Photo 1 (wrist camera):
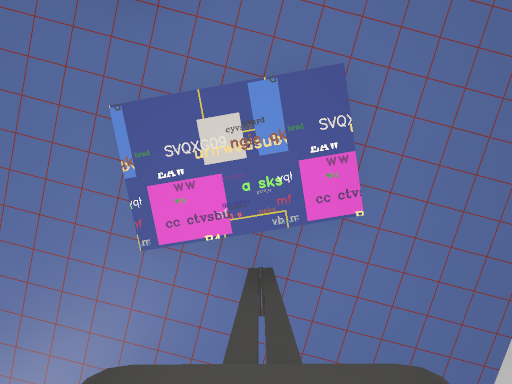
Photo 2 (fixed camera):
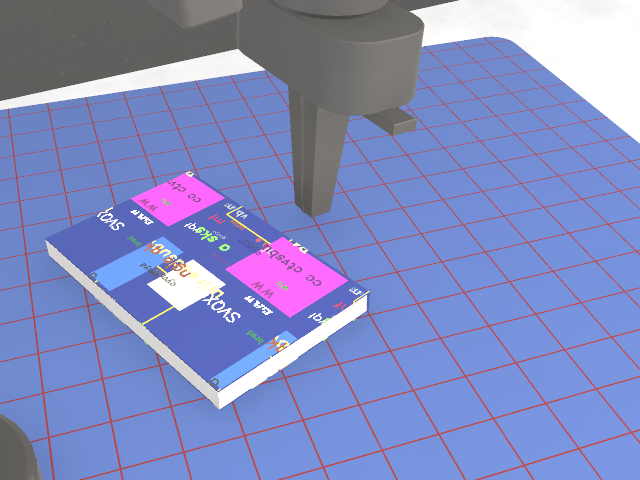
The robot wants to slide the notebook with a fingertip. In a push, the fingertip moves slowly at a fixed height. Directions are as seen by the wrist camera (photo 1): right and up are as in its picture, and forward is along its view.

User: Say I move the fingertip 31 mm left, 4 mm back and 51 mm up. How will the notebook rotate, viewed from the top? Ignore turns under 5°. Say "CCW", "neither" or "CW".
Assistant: CW

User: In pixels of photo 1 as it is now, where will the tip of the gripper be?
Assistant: [215, 202]

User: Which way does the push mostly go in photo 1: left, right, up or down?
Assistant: up

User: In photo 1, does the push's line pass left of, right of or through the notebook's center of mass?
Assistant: Left of it

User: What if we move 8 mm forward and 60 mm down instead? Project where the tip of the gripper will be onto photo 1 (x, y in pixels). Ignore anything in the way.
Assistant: [260, 354]

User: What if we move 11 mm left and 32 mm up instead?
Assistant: [244, 229]
